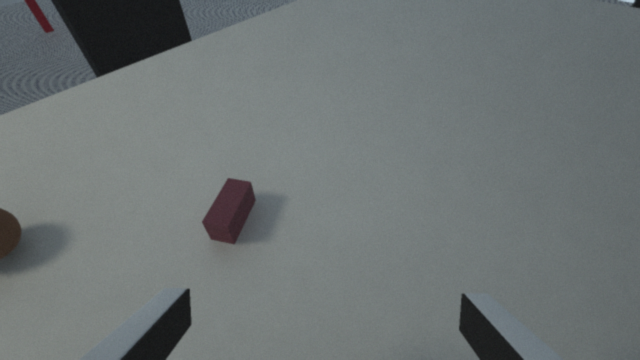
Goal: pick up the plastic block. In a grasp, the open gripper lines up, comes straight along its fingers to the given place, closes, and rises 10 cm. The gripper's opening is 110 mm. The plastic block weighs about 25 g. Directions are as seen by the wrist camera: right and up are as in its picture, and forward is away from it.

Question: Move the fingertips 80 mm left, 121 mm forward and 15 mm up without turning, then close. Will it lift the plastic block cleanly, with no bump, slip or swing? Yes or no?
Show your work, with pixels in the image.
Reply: Open fingertips: [155, 226] and [290, 228]
Their height above the table: 16 mm
Way in: clear.
The fingers overlap it by 11 mm from their tips.
Width at the pads: 22 mm
Once gripped, the pads press on it about 5° from head-on.
Weight: about 25 g
Center of mass: [231, 210]
The pads can hold that.
Answer: Yes

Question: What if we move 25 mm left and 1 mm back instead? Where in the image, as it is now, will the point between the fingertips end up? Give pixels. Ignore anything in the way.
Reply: [263, 310]

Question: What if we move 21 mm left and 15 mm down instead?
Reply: [273, 346]
